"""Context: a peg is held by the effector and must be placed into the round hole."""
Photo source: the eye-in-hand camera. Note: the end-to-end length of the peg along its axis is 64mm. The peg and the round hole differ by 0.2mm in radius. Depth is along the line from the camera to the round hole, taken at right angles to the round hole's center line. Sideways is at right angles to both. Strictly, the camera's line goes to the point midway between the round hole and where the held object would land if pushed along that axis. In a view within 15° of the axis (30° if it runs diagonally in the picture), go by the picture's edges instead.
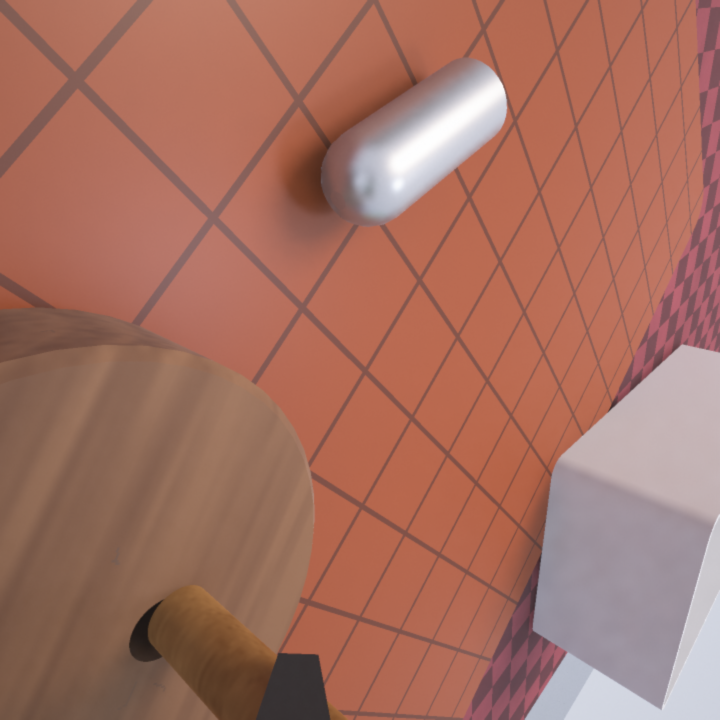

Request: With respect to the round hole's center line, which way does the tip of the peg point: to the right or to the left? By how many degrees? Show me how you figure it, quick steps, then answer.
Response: Tip at (179, 616)
10 mm back along its center line: (215, 652)
If it were straight, that would be at (213, 654)
The difference has a component of 2.0 px to the right
At about 7.72 px/mm, that's 2.0 / 7.72 = 0.3 mm
Its tail end leans asin(0.3 / 10) = 2° that way, so its tip points to the left
Answer: 2° left

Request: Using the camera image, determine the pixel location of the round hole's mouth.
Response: (163, 628)

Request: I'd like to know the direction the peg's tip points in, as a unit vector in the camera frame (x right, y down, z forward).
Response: [-0.74, -0.25, 0.63]

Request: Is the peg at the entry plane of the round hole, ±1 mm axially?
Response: yes

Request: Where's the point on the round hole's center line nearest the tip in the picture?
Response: (164, 629)

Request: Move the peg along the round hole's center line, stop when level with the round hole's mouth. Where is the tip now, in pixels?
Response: (178, 615)
